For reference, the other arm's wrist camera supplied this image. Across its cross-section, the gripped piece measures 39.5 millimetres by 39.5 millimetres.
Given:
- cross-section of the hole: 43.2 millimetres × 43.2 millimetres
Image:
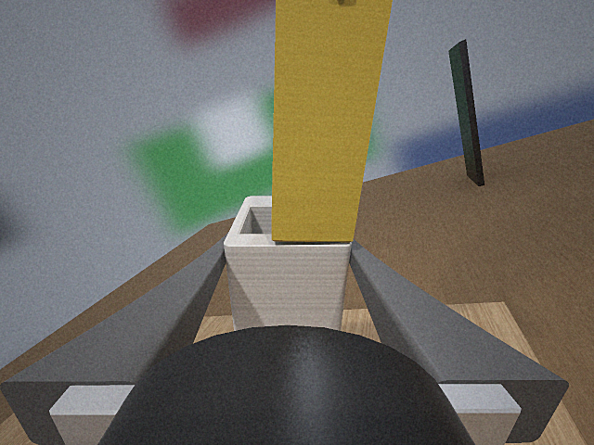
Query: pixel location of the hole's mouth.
[280, 217]
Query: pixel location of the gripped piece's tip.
[307, 226]
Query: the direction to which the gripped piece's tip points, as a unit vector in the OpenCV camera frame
[-0.05, 0.92, 0.39]
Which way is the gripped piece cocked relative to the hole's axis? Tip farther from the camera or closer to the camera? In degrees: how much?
Closer, 1.3 degrees
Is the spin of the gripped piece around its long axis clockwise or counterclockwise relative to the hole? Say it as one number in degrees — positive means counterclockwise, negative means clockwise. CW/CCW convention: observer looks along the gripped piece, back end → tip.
+3.2
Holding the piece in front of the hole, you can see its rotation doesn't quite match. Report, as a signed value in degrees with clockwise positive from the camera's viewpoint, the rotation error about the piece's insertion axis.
-3.2 degrees
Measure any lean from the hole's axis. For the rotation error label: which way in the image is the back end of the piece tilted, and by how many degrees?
Right, 2.3°
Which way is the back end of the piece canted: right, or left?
It's canted right.
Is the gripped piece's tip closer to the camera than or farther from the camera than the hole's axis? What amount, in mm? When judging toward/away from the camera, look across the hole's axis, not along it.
Closer, 15.3 mm
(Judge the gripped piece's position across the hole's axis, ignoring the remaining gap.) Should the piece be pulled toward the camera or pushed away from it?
pushed
